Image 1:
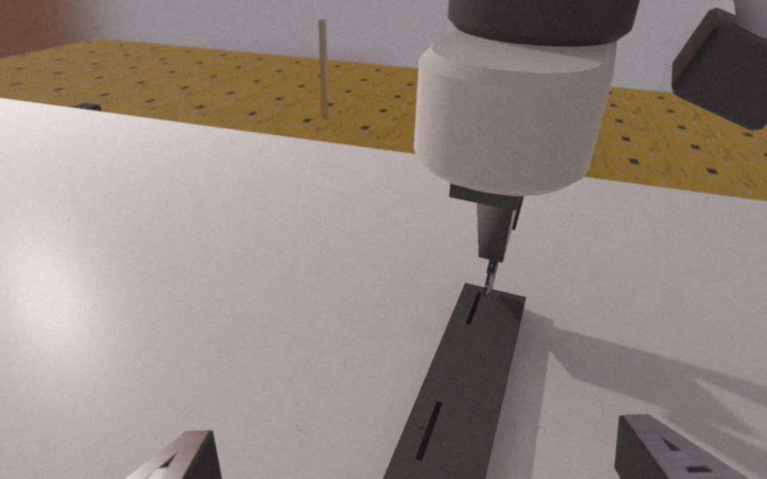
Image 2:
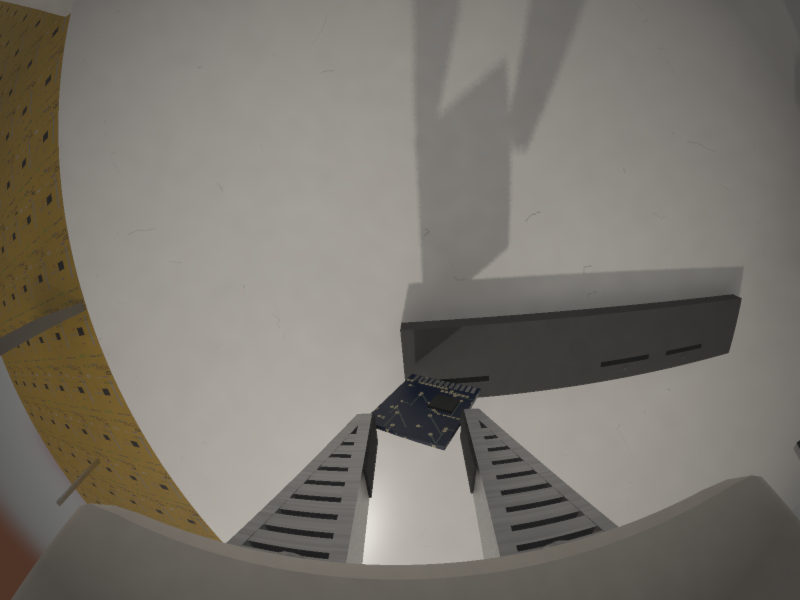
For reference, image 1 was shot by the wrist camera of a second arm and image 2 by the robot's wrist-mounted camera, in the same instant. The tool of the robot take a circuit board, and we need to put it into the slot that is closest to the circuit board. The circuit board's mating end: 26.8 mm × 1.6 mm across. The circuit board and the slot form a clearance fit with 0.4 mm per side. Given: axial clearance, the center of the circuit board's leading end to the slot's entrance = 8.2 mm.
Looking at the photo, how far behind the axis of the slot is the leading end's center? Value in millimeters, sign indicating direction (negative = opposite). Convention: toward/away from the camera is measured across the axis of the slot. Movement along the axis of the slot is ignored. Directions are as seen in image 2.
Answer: -5
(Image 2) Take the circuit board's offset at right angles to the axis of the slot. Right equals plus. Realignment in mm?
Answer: 3 mm
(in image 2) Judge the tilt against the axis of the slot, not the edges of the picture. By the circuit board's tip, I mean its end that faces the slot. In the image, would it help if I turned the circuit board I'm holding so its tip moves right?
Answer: No
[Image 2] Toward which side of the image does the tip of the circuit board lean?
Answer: Right
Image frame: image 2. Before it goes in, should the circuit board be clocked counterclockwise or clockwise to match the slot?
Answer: counterclockwise
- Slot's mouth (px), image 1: (474, 307)
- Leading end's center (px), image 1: (487, 292)
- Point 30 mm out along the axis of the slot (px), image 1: (482, 255)
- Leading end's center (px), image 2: (445, 382)
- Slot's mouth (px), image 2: (453, 381)
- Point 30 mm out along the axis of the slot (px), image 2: (461, 431)
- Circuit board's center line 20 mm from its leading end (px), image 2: (419, 413)
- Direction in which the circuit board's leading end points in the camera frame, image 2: [0.50, -0.28, 0.82]
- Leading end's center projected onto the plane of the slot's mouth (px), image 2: (444, 371)
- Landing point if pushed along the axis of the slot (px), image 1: (485, 305)
